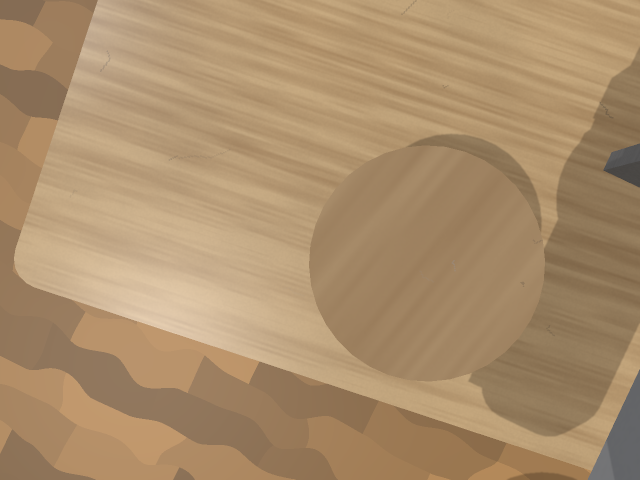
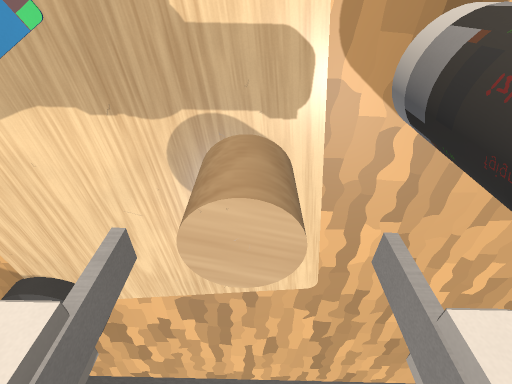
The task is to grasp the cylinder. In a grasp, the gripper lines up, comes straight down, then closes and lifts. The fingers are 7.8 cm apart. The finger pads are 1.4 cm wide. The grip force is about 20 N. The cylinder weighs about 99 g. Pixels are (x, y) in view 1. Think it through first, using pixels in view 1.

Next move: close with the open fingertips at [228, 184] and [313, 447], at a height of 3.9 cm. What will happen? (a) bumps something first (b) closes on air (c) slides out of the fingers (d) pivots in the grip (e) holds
Way in: clear.
Between the pads: nothing. They close 0.7 cm to the side of it.
Answer: b
